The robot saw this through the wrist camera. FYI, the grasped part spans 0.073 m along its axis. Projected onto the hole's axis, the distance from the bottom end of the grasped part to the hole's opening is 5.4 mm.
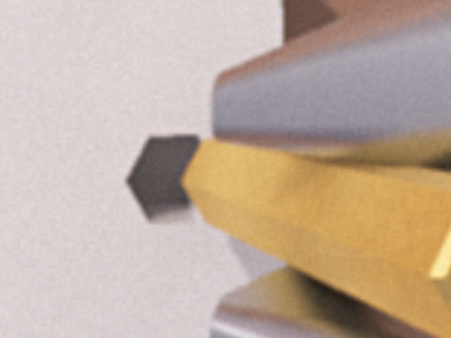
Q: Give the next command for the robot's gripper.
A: Swing the grasped part's tail end 6° down in the image, pivoting on its tip. Move the grasped part 3.7 mm left and 0.7 mm down in the image. Then slide it straight in.
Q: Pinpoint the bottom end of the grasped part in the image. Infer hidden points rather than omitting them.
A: (226, 179)
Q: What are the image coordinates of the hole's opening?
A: (174, 179)
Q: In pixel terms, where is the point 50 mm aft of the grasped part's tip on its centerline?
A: (380, 229)
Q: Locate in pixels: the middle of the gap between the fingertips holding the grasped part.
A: (272, 196)
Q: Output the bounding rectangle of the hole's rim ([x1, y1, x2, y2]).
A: [127, 134, 220, 224]
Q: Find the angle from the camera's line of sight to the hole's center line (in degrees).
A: 12°
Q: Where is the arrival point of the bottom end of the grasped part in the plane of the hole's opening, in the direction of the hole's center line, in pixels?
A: (215, 169)
